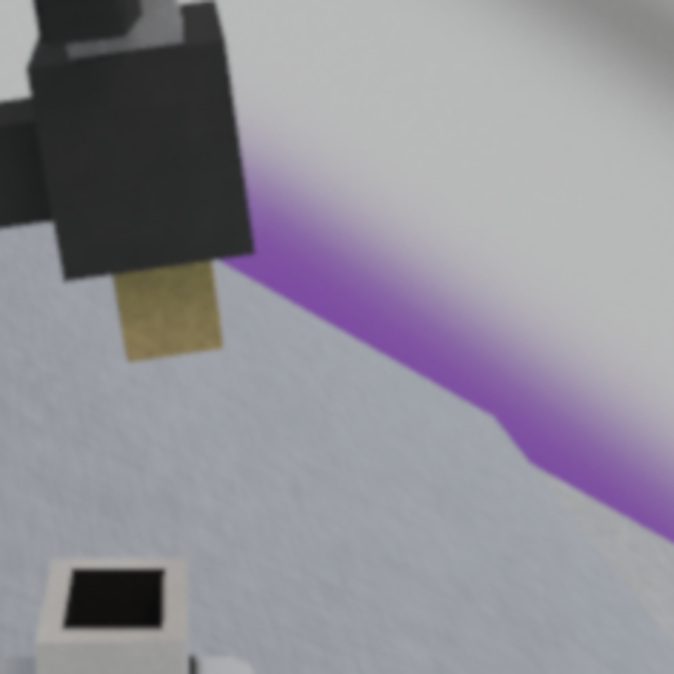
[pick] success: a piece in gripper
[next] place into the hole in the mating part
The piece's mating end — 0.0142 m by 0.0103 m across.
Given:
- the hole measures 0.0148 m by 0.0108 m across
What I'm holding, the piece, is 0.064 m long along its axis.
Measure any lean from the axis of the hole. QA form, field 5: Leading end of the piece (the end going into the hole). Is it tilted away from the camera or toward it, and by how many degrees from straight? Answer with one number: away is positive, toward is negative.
7°

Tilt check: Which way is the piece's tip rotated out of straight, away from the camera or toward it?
The tip is rotated 7° away from the camera.

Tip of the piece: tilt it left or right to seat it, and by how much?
Left by 8°

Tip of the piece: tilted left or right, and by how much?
Right by 8°

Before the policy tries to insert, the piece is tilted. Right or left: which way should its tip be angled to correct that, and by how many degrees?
Left, 8 degrees

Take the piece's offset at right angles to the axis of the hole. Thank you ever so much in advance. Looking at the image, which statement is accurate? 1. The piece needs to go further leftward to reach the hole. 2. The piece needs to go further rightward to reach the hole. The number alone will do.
1
